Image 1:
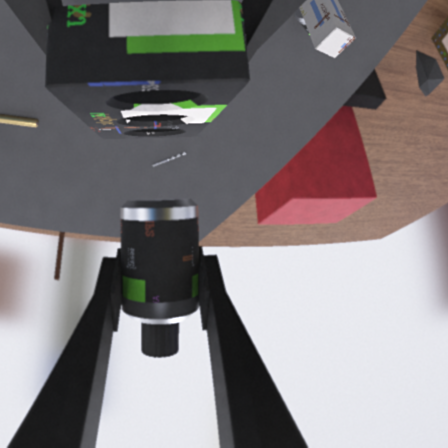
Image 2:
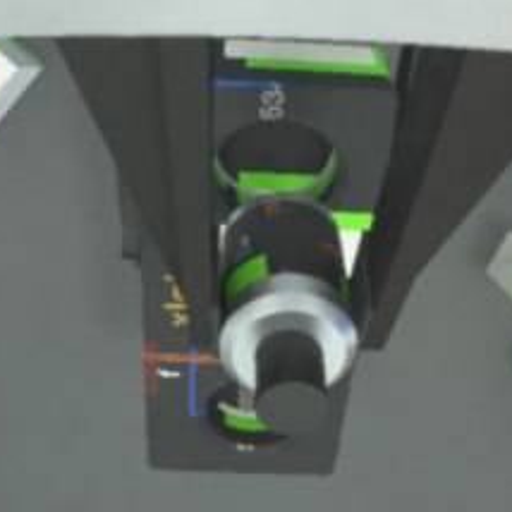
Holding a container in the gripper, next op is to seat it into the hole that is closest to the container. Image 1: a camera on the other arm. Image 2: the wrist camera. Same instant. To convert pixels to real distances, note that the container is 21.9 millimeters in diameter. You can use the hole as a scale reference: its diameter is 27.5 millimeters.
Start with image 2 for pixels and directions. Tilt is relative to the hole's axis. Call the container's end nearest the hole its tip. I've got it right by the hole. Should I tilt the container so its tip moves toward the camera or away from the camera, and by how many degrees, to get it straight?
Tip toward the camera, 2°
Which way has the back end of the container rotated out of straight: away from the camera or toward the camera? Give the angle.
Toward the camera, 2°
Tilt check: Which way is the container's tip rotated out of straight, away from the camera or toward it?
The tip is rotated 2° away from the camera.
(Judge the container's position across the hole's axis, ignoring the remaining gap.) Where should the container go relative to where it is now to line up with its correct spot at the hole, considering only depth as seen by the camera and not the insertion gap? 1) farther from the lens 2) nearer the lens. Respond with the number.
1
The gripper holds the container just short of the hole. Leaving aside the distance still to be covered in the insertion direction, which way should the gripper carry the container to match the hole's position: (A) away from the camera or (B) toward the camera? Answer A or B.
A
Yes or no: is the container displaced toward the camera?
Yes
